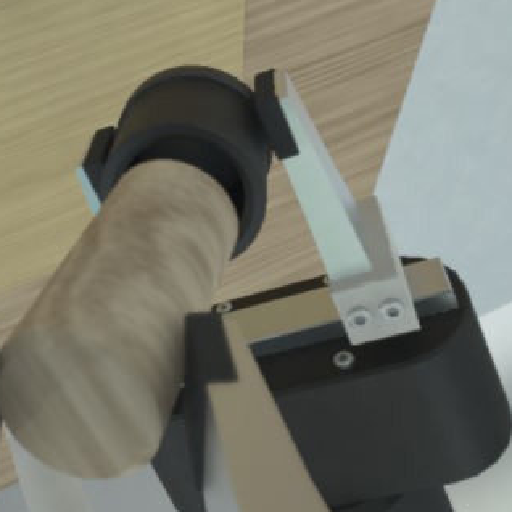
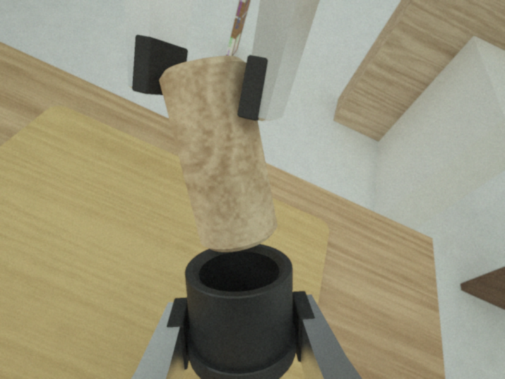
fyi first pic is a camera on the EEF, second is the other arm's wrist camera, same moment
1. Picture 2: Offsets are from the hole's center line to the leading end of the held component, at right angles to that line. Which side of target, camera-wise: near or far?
Far.
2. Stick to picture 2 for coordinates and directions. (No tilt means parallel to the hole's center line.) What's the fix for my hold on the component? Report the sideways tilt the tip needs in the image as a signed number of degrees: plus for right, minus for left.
-9°
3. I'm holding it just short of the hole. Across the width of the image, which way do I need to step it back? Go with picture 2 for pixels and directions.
To the left.
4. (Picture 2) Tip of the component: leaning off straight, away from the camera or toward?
Toward
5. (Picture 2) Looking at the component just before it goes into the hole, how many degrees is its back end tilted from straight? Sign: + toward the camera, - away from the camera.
-2°
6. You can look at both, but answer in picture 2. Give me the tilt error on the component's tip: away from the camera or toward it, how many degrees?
Toward the camera, 2°
